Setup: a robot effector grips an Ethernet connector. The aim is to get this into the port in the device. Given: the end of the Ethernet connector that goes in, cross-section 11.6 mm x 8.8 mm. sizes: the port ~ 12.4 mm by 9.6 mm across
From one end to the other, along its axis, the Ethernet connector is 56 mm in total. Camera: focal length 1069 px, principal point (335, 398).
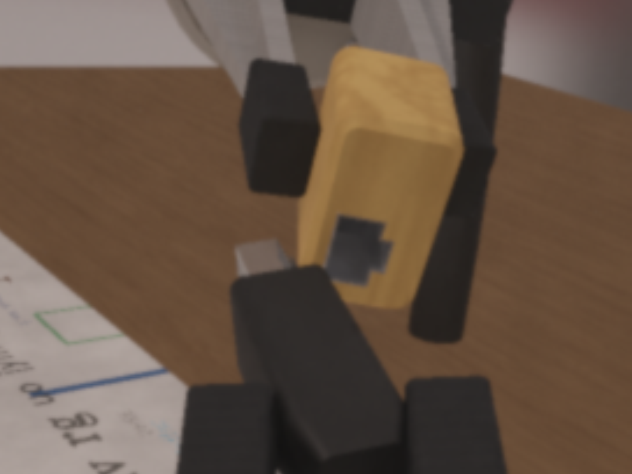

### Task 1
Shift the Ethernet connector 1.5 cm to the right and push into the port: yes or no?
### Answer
No. Swing the Ethernet connector's tail end 15° to the left and 7° away from the viewer, pivoting on its tip. Twist it 14° clockwise, as seen from its tail end. Then make that move, and push it straight in.
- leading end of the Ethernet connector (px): (258, 273)
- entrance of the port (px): (352, 251)
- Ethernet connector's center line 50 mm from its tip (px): (348, 458)
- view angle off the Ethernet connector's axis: 30°
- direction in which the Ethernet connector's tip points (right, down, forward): [-0.28, -0.55, 0.79]
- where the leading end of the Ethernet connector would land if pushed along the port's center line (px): (260, 249)
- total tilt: 17°
